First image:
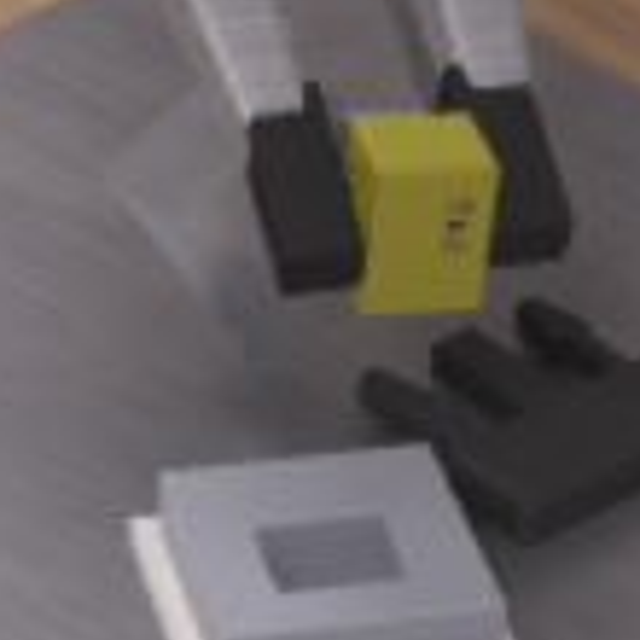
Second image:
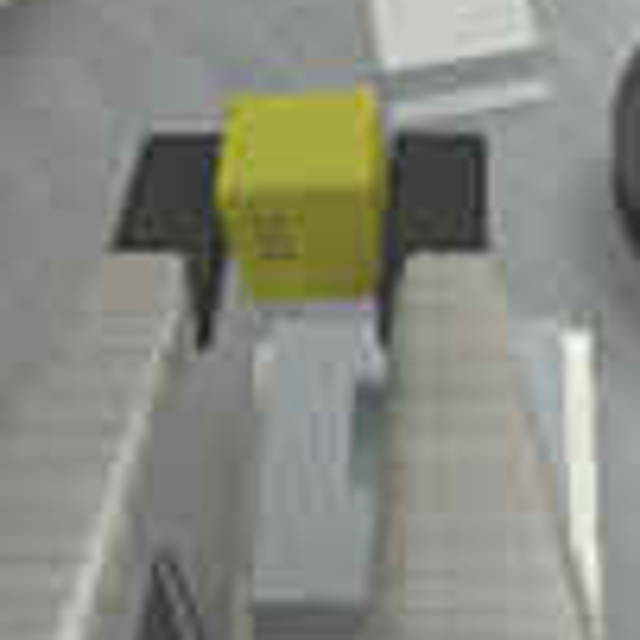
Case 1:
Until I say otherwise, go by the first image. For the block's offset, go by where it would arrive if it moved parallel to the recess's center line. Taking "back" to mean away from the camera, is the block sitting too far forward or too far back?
too far back
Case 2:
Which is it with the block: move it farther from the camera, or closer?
Move it closer to the camera, 2.2 mm.
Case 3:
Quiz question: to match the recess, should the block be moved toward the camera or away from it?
Toward it
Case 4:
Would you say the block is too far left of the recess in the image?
No
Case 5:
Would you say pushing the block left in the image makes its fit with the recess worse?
No
